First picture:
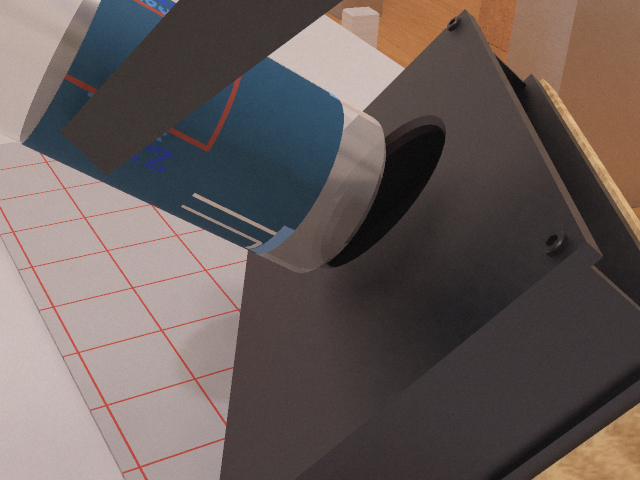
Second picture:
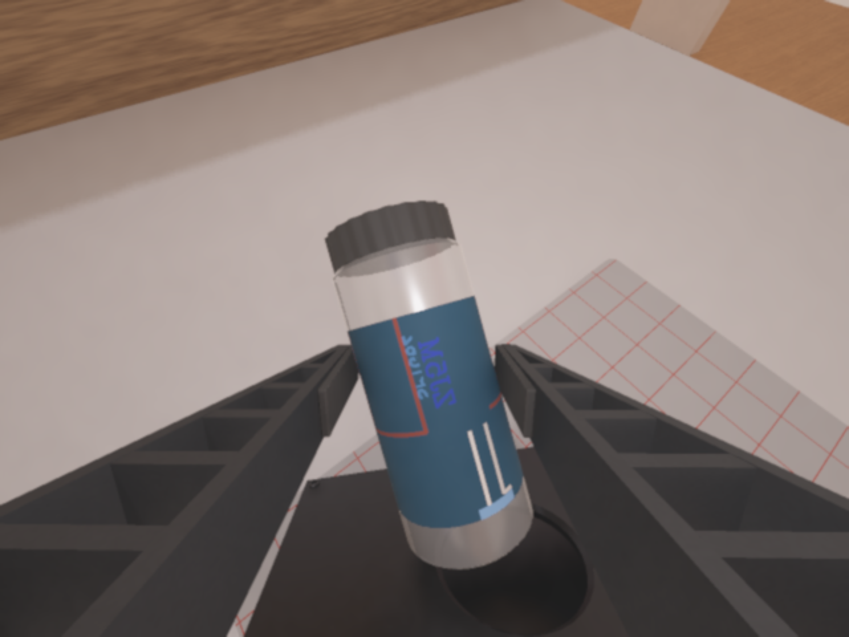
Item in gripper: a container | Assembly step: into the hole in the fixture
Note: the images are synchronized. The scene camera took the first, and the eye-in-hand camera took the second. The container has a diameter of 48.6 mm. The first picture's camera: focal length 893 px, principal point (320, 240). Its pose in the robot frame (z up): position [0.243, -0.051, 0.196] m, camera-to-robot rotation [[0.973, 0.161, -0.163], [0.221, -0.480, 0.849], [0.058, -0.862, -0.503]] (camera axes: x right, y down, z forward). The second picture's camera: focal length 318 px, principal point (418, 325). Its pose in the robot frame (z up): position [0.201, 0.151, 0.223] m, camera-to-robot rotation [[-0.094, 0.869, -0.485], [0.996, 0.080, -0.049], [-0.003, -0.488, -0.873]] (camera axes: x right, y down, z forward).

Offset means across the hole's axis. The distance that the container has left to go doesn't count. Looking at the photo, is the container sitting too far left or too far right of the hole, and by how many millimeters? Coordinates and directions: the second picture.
Too far left, 14.2 mm

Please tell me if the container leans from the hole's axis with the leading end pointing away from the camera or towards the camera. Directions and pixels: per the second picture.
Towards

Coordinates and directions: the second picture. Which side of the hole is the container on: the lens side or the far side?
the far side

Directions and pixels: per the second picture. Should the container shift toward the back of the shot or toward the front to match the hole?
Toward the front

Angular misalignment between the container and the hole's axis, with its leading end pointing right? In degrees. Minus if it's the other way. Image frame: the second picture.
10
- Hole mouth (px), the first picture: (375, 190)
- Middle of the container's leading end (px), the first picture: (336, 196)
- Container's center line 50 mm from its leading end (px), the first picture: (181, 115)
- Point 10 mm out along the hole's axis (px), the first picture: (351, 170)
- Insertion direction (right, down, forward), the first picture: [0.74, 0.58, 0.34]
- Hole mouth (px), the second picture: (509, 551)
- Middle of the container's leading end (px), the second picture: (468, 519)
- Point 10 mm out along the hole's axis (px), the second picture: (507, 528)
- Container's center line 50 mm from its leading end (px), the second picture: (434, 396)
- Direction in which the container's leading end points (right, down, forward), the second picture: [0.27, 0.96, 0.04]
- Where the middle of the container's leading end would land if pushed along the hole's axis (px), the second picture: (471, 547)
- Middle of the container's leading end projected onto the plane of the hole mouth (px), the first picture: (367, 221)
